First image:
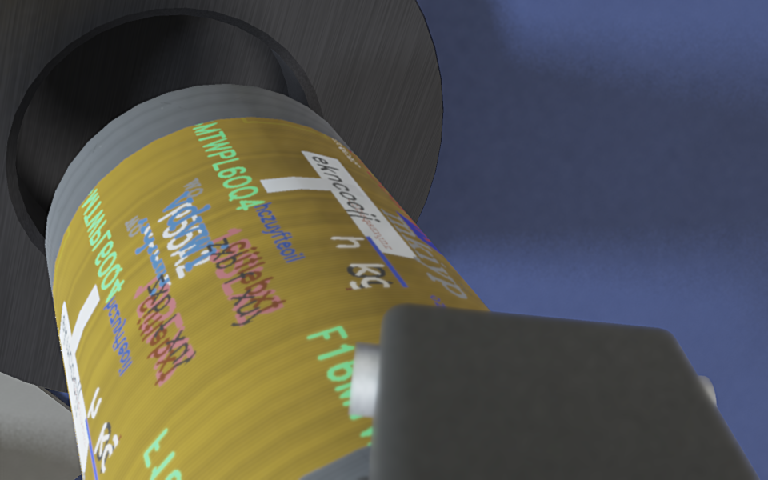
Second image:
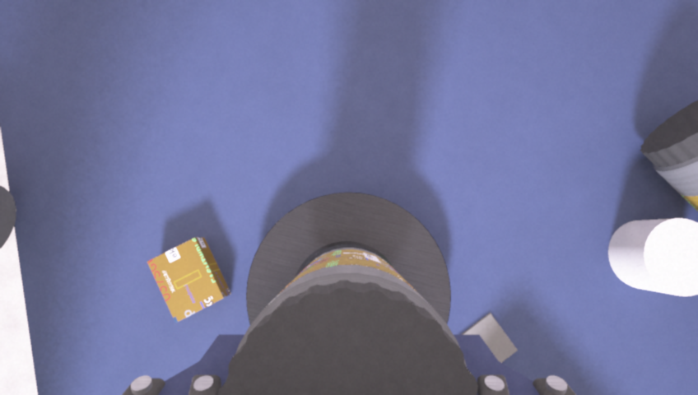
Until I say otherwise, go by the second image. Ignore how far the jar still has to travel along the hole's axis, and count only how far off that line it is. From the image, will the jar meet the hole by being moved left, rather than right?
Yes
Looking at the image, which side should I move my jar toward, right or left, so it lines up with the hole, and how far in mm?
Left, 1.1 mm
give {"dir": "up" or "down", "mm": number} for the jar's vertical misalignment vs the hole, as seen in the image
{"dir": "up", "mm": 0.6}
